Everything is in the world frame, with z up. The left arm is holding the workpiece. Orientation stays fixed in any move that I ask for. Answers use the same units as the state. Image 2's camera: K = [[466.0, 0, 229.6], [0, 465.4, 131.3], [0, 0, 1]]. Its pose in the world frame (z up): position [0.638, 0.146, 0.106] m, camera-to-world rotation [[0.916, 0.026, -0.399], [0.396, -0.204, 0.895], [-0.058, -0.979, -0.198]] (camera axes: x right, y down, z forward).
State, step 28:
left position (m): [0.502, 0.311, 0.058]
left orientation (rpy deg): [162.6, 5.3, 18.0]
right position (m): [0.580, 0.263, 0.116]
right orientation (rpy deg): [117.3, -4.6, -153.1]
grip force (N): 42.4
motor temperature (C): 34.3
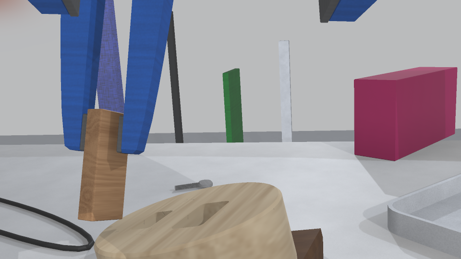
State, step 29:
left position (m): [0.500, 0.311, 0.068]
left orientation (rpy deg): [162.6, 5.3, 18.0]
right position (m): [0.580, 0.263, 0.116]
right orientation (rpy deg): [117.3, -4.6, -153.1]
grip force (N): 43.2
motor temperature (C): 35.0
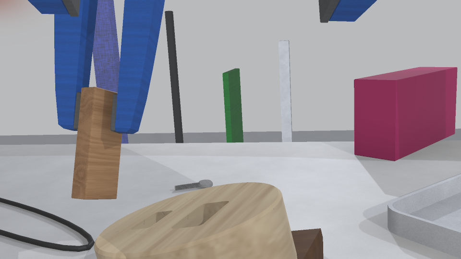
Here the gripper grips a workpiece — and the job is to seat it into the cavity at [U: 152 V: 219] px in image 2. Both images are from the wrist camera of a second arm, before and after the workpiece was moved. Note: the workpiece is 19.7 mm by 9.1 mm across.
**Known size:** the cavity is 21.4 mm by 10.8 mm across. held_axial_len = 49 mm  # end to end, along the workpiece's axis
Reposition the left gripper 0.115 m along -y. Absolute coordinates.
[0.500, 0.196, 0.068]

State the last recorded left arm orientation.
[162.6, 5.3, 18.0]

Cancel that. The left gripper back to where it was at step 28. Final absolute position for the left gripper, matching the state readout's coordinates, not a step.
[0.502, 0.311, 0.058]
